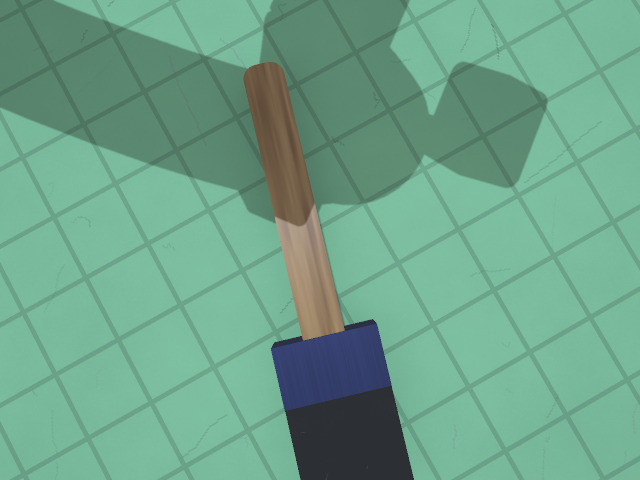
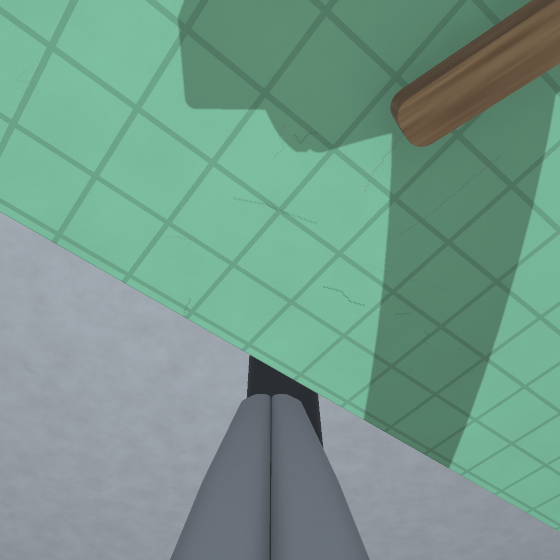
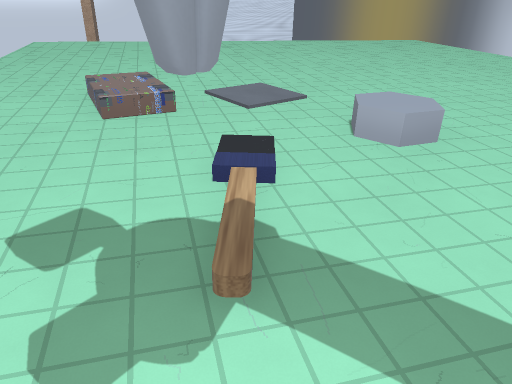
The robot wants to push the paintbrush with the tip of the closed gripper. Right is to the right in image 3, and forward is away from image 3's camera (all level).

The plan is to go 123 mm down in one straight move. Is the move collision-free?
No
